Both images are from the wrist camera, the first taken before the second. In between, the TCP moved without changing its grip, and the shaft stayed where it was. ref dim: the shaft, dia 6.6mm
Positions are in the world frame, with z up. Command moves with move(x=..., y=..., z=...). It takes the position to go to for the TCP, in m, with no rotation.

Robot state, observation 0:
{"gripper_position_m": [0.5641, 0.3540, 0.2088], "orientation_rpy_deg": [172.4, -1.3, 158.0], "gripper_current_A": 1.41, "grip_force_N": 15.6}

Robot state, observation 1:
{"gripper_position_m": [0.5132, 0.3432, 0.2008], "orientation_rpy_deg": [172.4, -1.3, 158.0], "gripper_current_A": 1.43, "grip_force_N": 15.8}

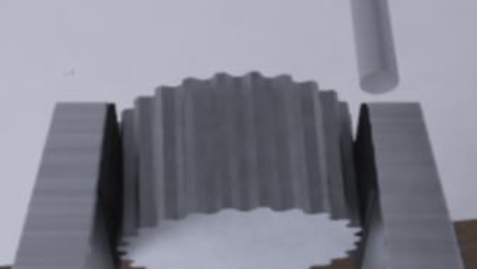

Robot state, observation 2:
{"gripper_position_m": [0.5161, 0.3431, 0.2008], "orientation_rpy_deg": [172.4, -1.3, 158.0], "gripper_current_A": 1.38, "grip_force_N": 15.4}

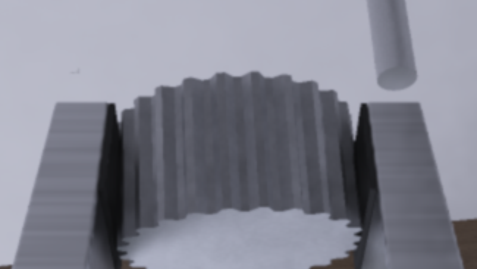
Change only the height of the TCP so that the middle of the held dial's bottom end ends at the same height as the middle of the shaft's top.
move(x=0.5161, y=0.3431, z=0.1890)
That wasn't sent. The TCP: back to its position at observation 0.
move(x=0.5641, y=0.3540, z=0.2088)
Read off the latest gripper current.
1.38 A
